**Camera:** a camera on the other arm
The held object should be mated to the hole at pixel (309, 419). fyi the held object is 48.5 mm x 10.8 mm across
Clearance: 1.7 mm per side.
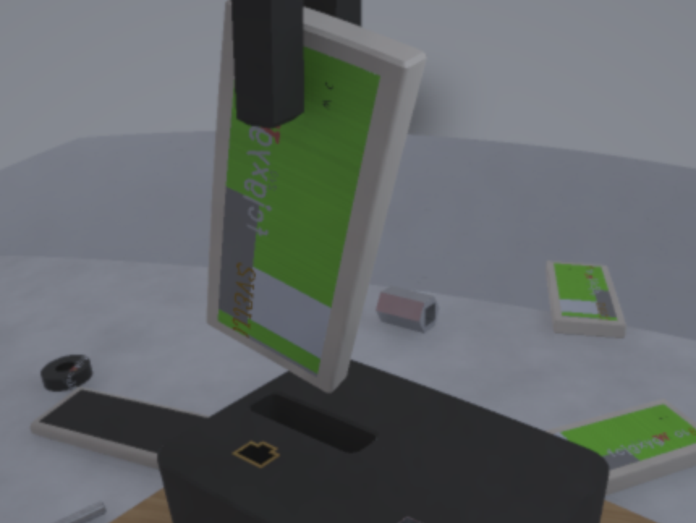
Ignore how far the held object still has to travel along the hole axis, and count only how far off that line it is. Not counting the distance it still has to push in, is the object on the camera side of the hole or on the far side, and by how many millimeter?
On the camera side, 10.5 mm.
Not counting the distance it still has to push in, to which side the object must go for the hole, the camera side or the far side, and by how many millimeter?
To the far side, 10.5 mm.
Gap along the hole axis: 34.1 mm
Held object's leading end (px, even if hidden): (274, 349)
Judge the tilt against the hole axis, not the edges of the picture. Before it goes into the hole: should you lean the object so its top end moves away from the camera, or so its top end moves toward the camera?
away
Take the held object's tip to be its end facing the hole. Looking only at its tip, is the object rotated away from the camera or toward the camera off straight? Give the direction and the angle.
Away from the camera, 21°
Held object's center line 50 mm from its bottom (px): (291, 225)
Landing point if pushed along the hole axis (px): (285, 438)
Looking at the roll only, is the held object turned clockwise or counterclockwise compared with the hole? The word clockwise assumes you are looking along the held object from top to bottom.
Counterclockwise
